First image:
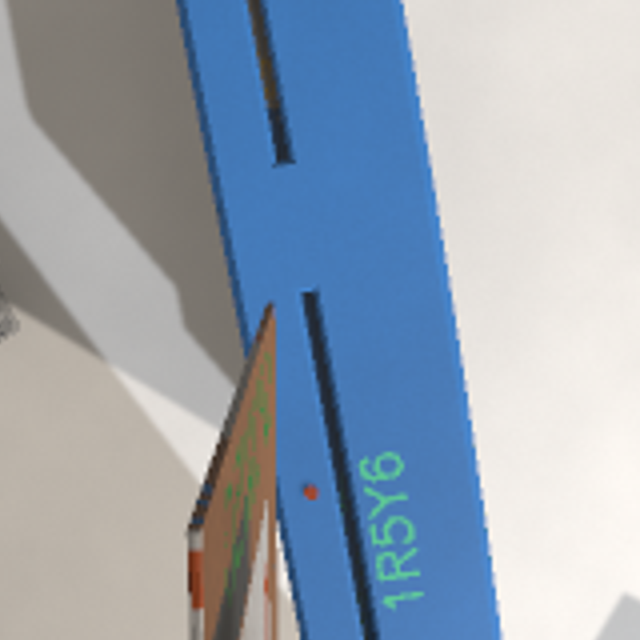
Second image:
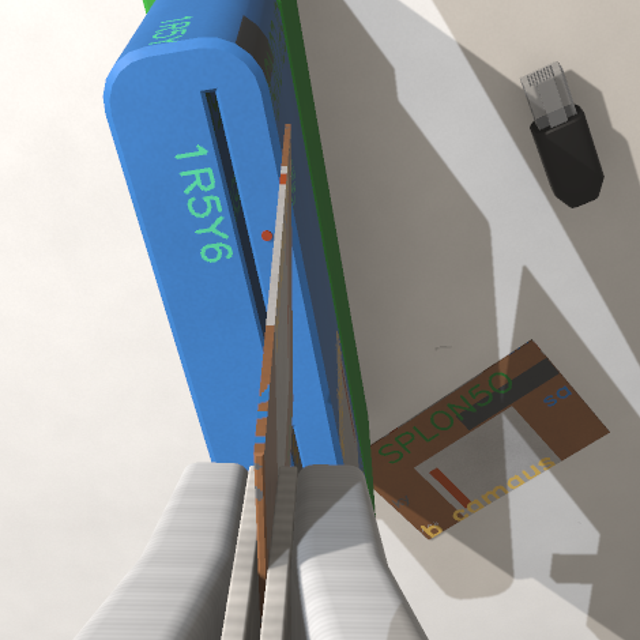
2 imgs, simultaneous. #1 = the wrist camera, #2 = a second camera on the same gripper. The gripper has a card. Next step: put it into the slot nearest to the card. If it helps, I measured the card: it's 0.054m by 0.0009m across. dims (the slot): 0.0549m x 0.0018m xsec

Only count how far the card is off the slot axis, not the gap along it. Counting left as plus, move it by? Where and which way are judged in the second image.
8.9 mm

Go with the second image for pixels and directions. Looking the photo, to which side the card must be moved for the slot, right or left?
Left

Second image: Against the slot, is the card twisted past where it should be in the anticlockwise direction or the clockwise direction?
clockwise

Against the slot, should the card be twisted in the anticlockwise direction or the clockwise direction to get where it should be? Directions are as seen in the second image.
anticlockwise
